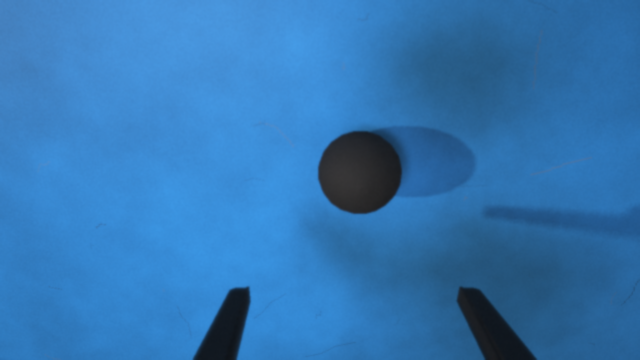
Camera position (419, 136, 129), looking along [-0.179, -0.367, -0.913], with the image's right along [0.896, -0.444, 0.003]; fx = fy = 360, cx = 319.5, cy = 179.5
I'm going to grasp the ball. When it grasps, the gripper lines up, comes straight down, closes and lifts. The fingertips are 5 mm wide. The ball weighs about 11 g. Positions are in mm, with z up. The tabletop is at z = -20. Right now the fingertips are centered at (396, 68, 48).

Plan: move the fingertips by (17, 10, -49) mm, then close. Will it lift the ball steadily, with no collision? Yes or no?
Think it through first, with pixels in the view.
Open fingertips: (295, 173) and (446, 173)
Their height above the table: 19 mm
Way in: clear.
The fingers overlap it by 14 mm from their tips.
Width at the pads: 31 mm
Once gripped, the pads press on it about 10° from head-on.
Weight: about 11 g
Center of mass: (359, 172), 1 mm horizontally from the middle of where it's gripped
The pads can hold that.
Answer: Yes

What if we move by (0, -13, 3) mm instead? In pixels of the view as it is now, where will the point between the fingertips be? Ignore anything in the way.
(373, 331)

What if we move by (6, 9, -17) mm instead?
(353, 229)
